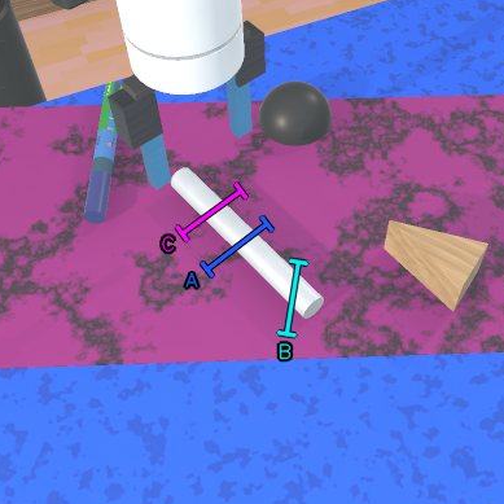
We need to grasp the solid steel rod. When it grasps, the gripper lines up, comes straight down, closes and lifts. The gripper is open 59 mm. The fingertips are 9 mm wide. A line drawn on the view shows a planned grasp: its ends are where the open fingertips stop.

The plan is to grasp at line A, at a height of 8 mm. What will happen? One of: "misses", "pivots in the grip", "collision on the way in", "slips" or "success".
success
